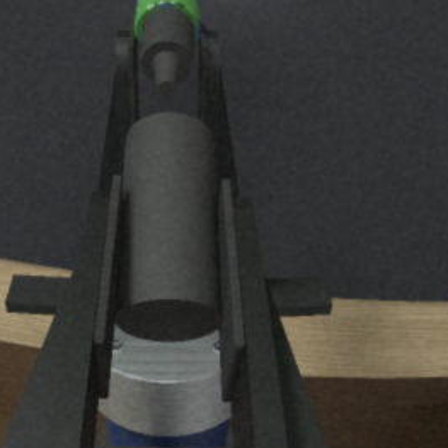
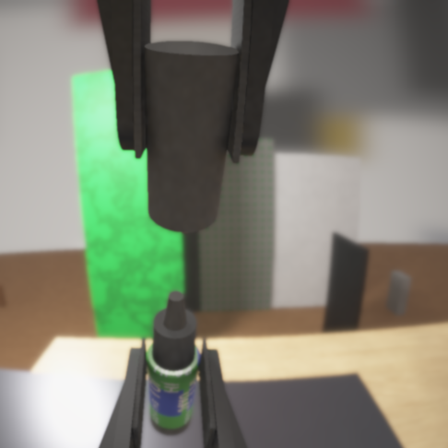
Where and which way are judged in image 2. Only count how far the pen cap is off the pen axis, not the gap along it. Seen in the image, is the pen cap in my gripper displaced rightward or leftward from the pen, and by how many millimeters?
Rightward, 0.7 mm
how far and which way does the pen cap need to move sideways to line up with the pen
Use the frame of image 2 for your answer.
0.7 mm left
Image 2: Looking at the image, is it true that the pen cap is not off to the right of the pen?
No
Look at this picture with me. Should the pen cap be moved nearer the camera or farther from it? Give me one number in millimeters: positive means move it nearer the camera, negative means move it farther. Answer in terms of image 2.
+4.2 mm
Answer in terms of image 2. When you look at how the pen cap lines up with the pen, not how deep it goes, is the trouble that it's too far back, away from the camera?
Yes
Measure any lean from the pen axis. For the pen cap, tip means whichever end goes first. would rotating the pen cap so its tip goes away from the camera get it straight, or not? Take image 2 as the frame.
no
